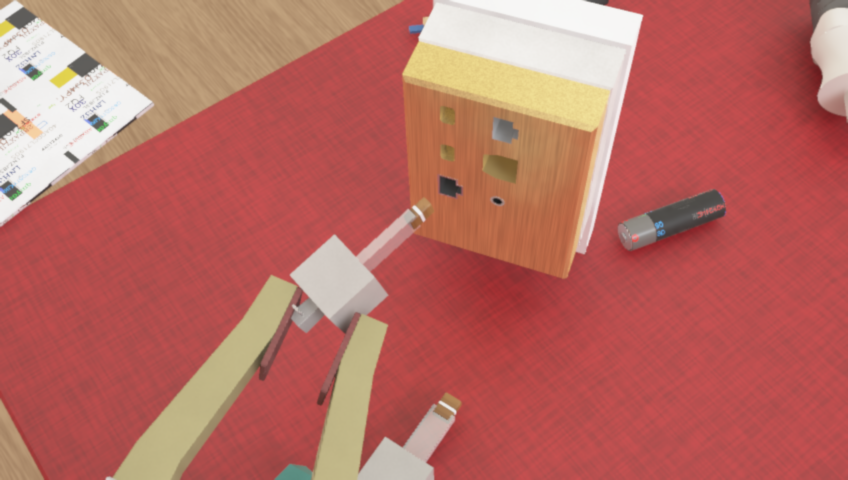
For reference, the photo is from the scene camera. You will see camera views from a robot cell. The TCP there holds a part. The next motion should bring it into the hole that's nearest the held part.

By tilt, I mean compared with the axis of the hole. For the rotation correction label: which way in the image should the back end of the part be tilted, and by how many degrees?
Right, 24°
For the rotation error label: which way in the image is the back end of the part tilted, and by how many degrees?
Left, 24°
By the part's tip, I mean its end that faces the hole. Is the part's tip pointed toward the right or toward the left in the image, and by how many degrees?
Toward the right, 24°
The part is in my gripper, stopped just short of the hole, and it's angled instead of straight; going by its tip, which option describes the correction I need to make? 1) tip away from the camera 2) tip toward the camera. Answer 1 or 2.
1
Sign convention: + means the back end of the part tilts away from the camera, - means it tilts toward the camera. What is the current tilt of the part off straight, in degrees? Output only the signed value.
+23
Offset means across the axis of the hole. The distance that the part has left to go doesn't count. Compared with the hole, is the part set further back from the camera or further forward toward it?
Further forward
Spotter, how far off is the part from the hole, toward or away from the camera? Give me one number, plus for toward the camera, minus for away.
+2 mm
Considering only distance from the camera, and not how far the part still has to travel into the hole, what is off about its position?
It is too close to the camera
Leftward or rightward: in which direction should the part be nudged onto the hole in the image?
Leftward
